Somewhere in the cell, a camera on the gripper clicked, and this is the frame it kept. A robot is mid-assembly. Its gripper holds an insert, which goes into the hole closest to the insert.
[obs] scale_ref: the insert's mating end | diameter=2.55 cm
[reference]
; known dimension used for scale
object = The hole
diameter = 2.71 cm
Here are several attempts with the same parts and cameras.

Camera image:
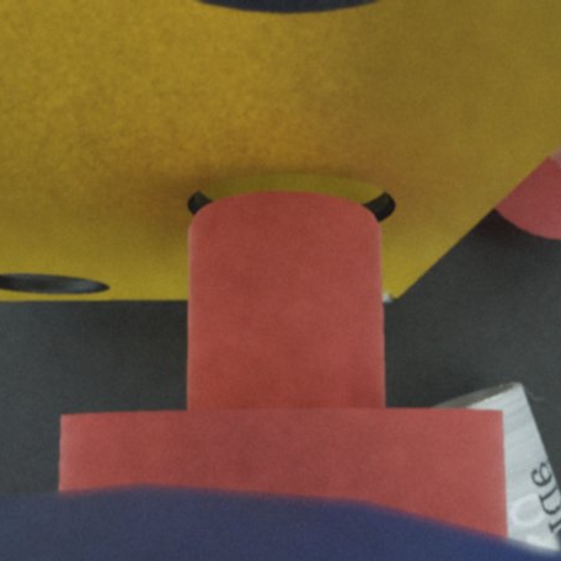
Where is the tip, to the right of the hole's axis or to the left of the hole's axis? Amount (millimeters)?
0.9 mm left
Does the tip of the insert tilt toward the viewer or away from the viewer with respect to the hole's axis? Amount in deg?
3.5° away
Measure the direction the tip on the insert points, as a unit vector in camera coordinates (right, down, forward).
[-0.01, -1.00, 0.09]
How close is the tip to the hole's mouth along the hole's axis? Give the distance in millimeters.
3.3 mm

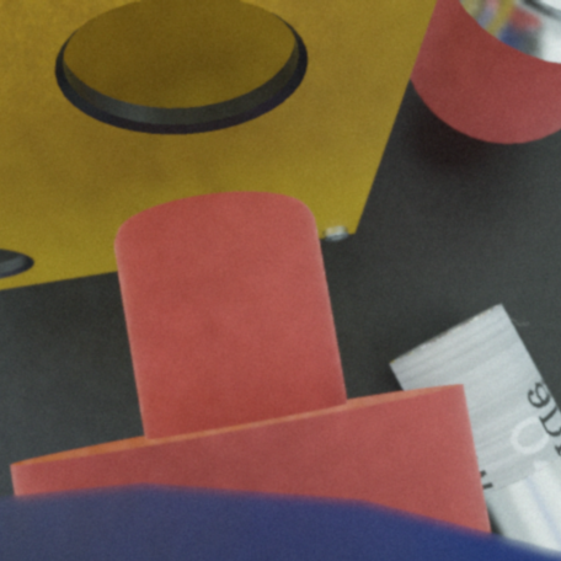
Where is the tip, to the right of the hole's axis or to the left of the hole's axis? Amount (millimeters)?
0.4 mm right
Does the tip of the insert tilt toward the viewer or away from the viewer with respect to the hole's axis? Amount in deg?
0.0°
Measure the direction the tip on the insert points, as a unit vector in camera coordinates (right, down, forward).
[-0.17, -0.98, 0.04]
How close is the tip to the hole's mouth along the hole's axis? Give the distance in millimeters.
16.0 mm

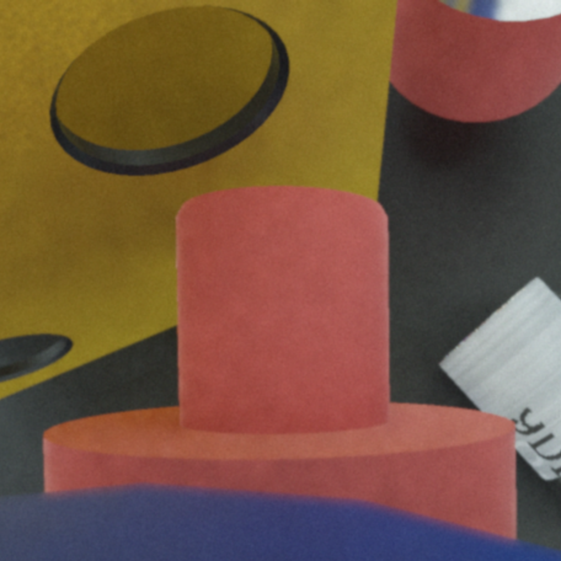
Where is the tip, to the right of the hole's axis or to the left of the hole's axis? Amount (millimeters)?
6.7 mm right
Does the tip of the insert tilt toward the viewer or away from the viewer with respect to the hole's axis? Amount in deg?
9.6° toward
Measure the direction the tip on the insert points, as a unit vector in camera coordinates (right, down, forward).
[-0.01, -1.00, -0.03]
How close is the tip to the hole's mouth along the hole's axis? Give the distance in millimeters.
16.1 mm

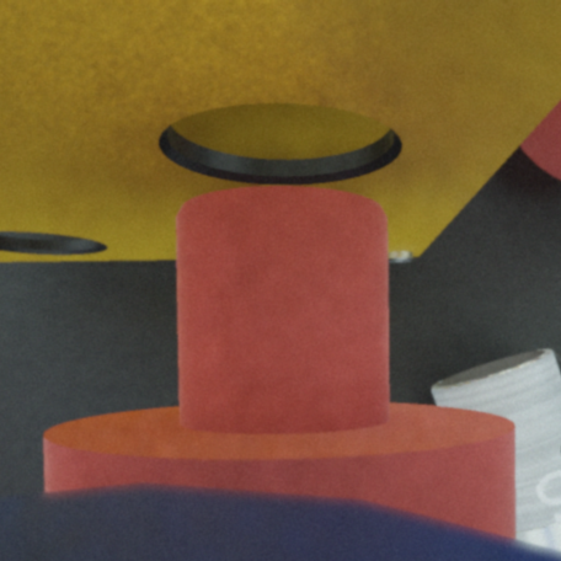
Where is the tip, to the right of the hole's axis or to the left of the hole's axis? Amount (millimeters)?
0.0 mm
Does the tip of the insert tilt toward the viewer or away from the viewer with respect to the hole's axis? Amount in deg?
0.0°
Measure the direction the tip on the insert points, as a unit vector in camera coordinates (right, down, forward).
[-0.01, -1.00, -0.03]
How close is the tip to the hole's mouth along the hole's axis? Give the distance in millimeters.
7.4 mm

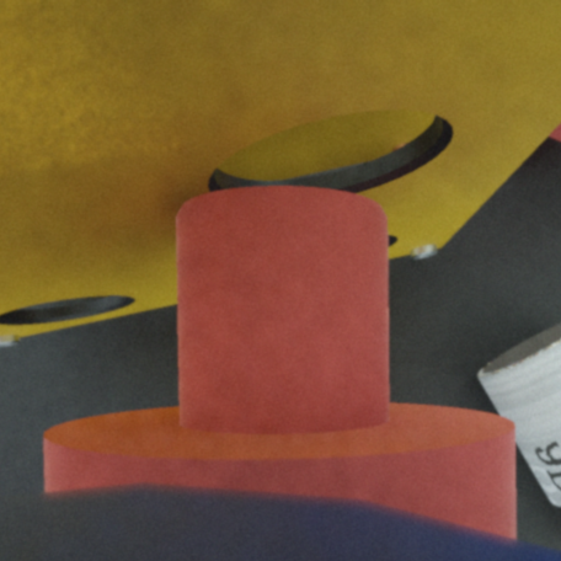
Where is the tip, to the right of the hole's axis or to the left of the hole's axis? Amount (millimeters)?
6.7 mm left
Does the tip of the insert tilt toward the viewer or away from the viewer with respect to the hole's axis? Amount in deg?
0.7° toward
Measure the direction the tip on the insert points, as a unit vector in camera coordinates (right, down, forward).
[-0.01, -1.00, -0.03]
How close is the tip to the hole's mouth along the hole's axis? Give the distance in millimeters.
3.6 mm

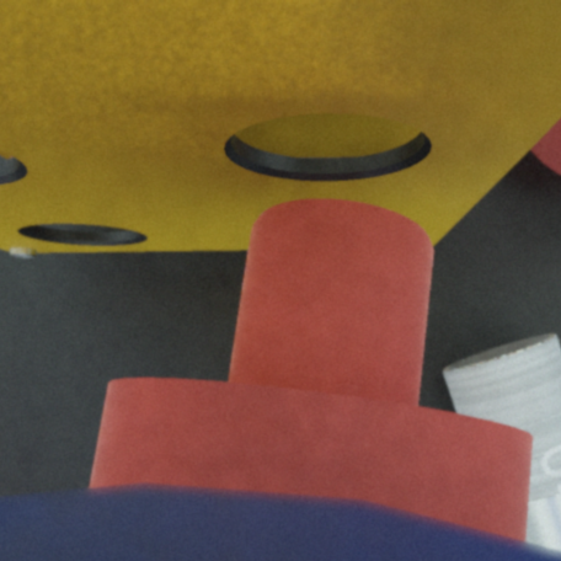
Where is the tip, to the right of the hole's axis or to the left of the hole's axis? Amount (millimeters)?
2.0 mm right
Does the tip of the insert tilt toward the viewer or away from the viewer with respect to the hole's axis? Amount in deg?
11.3° away
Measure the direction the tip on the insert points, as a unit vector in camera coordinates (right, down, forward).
[0.12, -0.98, 0.16]
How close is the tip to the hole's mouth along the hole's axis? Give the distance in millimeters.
12.0 mm

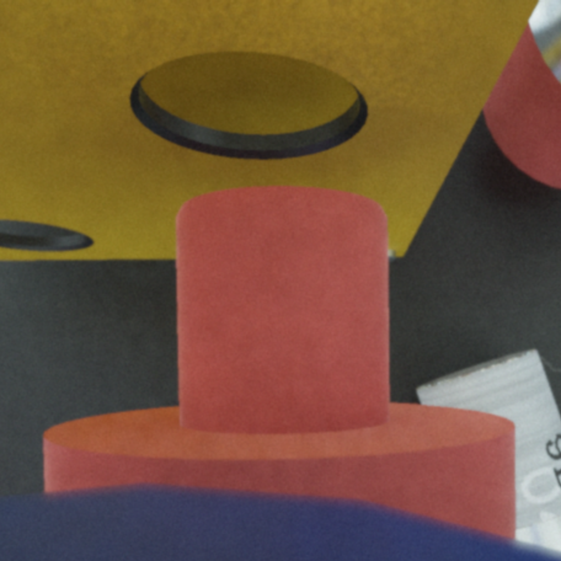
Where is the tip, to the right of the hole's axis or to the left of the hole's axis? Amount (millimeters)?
3.8 mm right
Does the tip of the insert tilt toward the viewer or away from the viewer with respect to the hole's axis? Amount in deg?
3.3° toward
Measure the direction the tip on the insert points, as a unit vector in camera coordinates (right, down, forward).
[-0.01, -1.00, -0.03]
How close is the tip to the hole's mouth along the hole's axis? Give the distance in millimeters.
12.6 mm

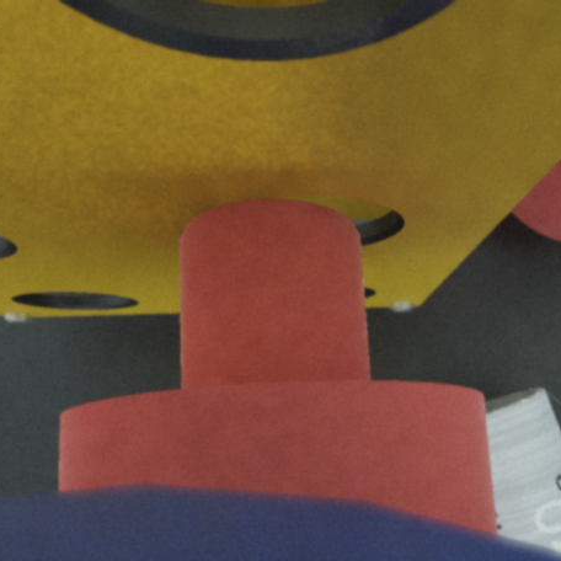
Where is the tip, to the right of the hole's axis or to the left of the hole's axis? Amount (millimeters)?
5.1 mm left
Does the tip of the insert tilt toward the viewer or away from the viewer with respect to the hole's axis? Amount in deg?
7.9° away
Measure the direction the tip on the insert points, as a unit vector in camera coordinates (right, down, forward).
[-0.06, -0.98, 0.18]
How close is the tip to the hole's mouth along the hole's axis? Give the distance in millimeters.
1.8 mm
